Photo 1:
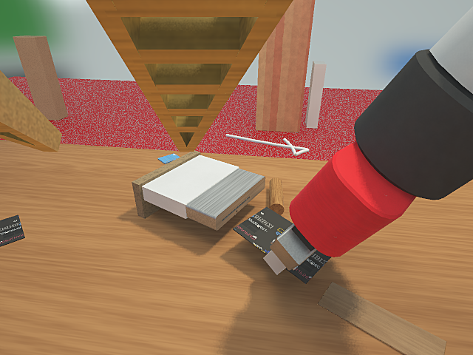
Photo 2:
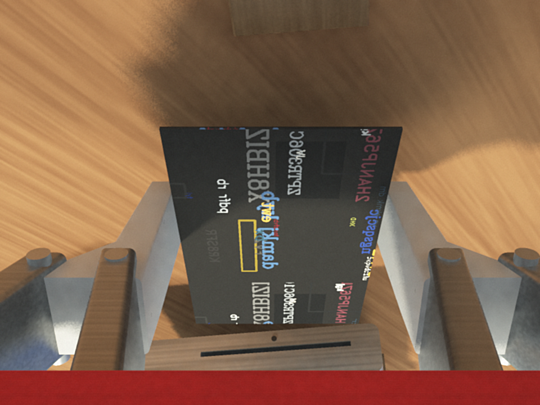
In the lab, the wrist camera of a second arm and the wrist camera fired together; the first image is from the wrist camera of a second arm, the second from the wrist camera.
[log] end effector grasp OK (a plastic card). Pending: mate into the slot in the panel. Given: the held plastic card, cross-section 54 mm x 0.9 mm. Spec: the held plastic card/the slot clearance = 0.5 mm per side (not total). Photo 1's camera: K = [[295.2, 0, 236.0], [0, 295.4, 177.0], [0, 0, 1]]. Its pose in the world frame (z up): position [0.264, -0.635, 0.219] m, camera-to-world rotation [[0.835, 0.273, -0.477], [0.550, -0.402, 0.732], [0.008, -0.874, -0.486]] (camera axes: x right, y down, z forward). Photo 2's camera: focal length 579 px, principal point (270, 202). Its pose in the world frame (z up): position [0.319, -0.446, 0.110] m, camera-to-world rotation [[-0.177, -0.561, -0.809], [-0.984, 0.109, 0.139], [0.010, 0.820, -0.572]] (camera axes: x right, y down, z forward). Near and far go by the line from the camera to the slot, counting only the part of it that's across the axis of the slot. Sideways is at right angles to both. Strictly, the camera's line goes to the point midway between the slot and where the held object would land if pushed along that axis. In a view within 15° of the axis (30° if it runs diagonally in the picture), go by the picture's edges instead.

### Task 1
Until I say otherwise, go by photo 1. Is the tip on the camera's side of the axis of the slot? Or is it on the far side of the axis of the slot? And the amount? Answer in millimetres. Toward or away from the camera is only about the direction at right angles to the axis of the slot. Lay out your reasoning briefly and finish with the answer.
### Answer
Photo 1: tip at (250, 217), slot at (236, 208)
Photo 2: tip at (277, 322), slot at (274, 348)
Let g be the gap along the axis, d the offset away from photo 1's camera, and s the offset downward in photo 1
s ≈ 3.8 mm
In photo 1 it looks 16.9 mm out along the axis: 0.9 g + 0.45 d = 16.9
In photo 2 it looks 7.1 mm out along the axis: 0.39 g + 0.83 d + 0.41 s = 7.1
Solving: g = 20.2 mm, d = -2.8 mm
So: Camera's side, 2.8 mm

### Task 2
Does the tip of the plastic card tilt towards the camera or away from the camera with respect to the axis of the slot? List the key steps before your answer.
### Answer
If it were straight, the plastic card would be seen about 67° from end-on
It's seen about 64° from end-on
Its rear end leans 67 - 64 = 3° towards the camera, so its tip points away from the camera
So: Away

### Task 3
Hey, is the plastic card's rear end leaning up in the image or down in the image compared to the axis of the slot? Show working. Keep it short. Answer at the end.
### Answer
Tip at (250, 217)
50 mm back along its center line: (289, 244)
If it were straight, that would be at (294, 234)
The difference has a component of 10.5 px down in the image
At about 1.05 px/mm, that's 10.5 / 1.05 = 10.0 mm
Its rear end leans asin(10.0 / 50) = 12° that way, so its tip points up in the image
So: Down

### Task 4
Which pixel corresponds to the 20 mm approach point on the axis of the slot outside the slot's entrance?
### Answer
(252, 214)

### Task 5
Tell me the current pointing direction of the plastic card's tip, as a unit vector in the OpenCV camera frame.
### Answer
[-0.72, -0.44, 0.54]

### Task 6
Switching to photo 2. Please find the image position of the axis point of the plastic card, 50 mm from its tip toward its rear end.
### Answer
(279, 228)

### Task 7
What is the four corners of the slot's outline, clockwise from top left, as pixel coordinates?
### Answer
(201, 351), (349, 340), (349, 345), (201, 356)

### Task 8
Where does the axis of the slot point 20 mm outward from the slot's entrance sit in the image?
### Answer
(264, 327)

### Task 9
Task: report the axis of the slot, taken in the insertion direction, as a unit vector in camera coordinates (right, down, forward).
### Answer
[0.18, 0.56, 0.81]

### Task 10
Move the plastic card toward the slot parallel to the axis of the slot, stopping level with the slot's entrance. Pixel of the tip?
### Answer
(286, 344)

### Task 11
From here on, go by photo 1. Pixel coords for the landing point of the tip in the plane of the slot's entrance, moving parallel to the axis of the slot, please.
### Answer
(234, 211)
